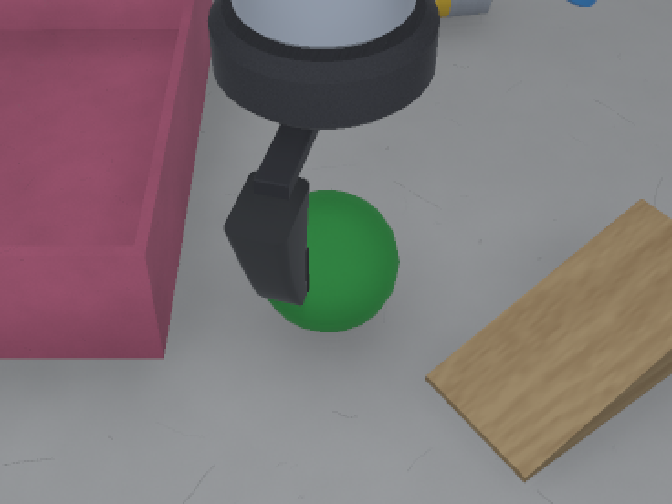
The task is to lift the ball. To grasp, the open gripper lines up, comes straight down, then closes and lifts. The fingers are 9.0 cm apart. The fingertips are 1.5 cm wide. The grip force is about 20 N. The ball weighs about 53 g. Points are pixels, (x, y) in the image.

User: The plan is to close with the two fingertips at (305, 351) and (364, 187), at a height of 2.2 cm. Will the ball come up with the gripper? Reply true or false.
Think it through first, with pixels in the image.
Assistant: Way in: clear.
The fingers overlap it by 3.3 cm from their tips.
Width at the pads: 5.4 cm
Once gripped, the pads press on it head-on.
Weight: about 53 g
Center of mass: (327, 260), 0.3 cm horizontally from the middle of where it's gripped
The pads can hold that.
Answer: true
